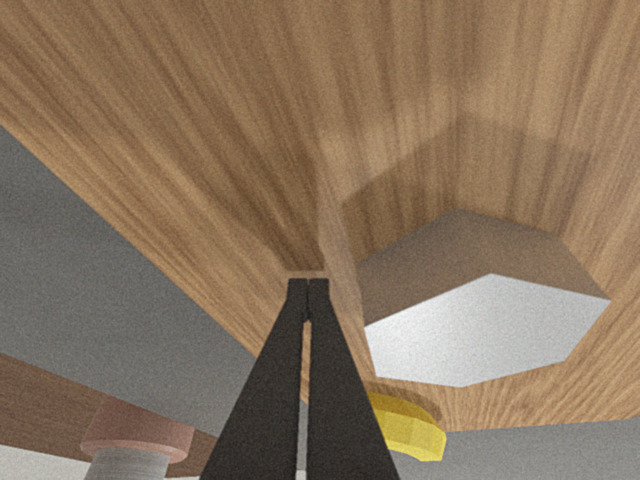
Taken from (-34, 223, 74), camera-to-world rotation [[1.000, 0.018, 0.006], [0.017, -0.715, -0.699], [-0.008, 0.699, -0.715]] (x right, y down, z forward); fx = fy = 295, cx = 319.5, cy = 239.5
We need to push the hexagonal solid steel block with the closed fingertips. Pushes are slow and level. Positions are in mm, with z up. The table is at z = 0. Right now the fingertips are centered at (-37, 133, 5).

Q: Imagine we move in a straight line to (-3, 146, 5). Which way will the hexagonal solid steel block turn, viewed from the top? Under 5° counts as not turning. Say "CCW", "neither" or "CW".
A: CW
